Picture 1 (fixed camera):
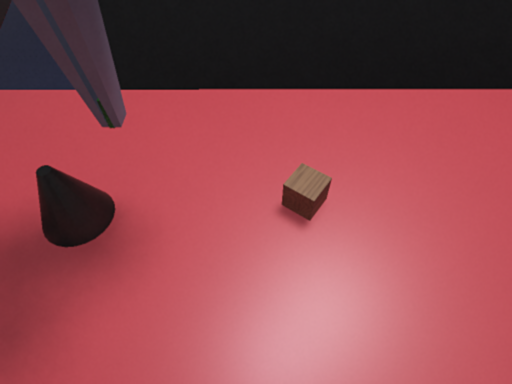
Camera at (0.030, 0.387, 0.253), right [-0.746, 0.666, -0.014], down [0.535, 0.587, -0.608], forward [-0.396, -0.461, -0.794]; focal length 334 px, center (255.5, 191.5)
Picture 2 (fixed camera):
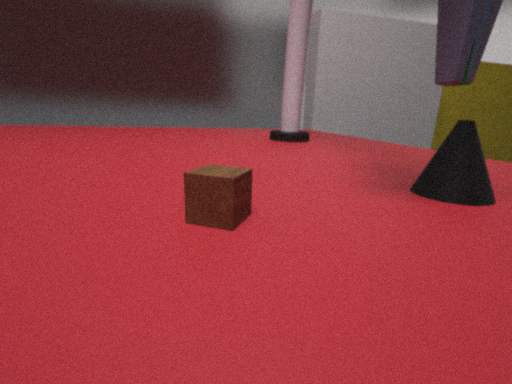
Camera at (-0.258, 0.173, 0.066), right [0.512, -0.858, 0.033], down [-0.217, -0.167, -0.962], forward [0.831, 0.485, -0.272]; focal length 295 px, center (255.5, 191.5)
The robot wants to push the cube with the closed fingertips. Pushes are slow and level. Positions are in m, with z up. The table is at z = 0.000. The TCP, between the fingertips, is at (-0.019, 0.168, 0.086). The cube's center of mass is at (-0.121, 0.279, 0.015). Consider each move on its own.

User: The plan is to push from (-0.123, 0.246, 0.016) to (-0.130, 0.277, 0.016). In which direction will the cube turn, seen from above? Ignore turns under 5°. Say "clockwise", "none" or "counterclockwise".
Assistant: clockwise

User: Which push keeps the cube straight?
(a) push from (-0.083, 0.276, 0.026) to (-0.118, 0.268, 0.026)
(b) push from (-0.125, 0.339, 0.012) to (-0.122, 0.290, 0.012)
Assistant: (b)

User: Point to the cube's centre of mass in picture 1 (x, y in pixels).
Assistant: (305, 191)
